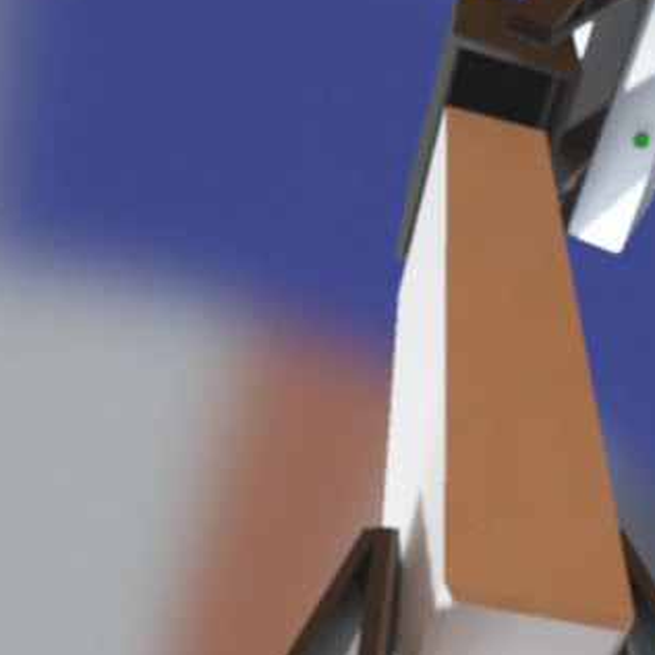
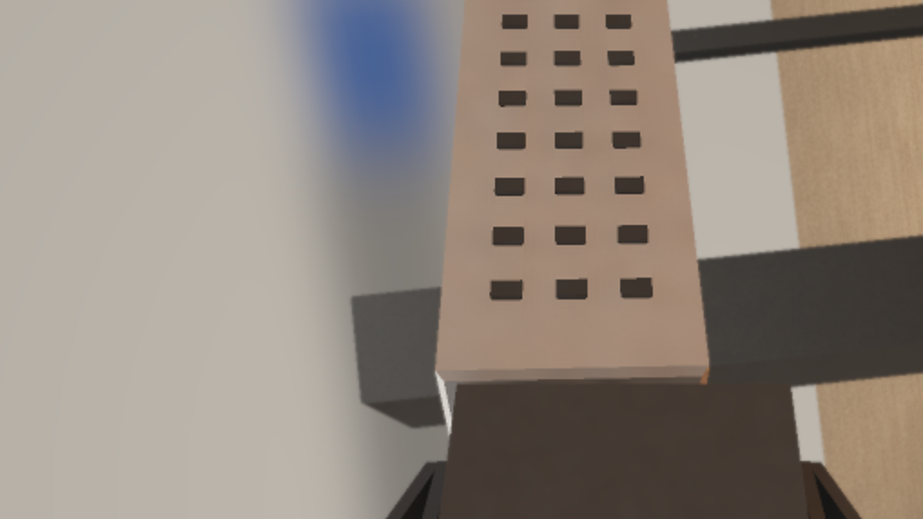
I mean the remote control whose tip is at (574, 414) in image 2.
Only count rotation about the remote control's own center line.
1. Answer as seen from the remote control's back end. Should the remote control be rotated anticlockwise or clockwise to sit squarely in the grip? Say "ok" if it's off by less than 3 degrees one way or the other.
anticlockwise
